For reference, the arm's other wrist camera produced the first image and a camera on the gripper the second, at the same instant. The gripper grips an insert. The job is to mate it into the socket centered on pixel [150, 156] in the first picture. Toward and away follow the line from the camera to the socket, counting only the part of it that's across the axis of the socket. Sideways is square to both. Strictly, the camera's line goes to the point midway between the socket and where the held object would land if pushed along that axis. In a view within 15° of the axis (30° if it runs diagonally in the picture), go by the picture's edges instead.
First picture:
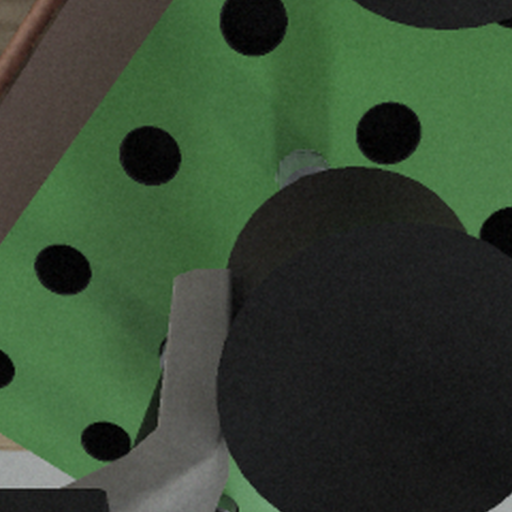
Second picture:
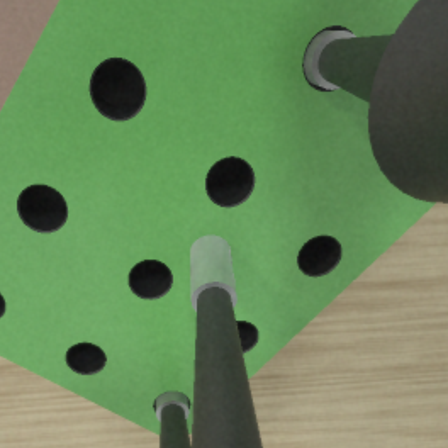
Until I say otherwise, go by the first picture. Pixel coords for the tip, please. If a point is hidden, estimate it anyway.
(303, 175)

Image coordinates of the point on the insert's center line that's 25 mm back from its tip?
(317, 210)

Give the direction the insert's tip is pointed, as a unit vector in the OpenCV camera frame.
[0.00, -0.30, 0.96]

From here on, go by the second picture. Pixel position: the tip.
(210, 251)

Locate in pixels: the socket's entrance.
(319, 256)

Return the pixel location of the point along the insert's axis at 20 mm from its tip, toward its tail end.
(215, 312)

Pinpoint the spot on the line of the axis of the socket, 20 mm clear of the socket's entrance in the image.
(353, 300)

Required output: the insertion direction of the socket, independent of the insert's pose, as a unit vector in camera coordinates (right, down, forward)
[-0.07, -0.56, 0.83]

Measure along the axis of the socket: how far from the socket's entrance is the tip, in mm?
0.9 mm

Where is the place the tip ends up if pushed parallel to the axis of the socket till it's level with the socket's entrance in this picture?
(209, 249)

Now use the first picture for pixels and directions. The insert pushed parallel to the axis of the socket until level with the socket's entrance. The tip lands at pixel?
(303, 173)

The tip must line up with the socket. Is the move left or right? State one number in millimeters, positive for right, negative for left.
-24.6

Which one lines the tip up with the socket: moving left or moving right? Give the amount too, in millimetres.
24.6 mm left

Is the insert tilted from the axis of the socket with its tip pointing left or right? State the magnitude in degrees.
1° left

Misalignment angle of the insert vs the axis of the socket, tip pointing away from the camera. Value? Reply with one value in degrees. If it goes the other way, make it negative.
+10

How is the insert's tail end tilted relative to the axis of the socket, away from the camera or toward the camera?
toward

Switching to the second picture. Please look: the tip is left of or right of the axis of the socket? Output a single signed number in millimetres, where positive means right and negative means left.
-20.0
